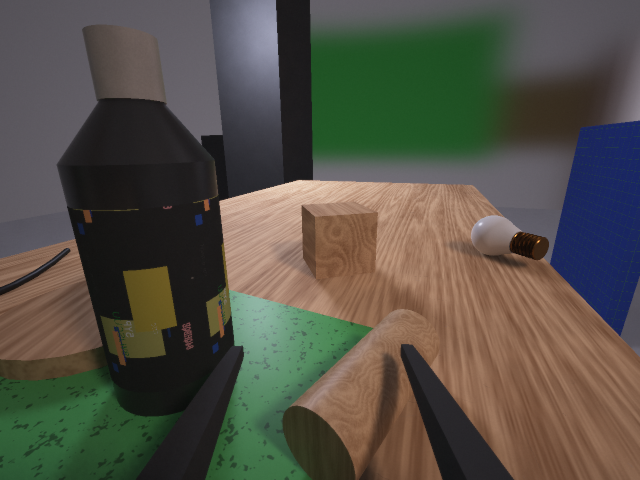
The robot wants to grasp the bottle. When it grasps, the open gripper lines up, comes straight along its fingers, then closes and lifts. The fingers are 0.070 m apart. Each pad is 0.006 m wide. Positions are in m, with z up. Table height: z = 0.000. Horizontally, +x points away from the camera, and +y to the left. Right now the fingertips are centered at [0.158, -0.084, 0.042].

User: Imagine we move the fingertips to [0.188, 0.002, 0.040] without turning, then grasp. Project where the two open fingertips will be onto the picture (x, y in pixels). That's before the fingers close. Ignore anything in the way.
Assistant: [98, 319] and [227, 318]

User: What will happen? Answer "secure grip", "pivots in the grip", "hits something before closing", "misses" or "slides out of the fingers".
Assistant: secure grip

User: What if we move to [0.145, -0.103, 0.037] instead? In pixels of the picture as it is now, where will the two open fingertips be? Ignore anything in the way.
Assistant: [282, 379] and [453, 377]

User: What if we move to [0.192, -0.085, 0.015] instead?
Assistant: [262, 352] and [382, 351]

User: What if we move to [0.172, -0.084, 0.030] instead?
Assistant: [252, 353] and [391, 351]
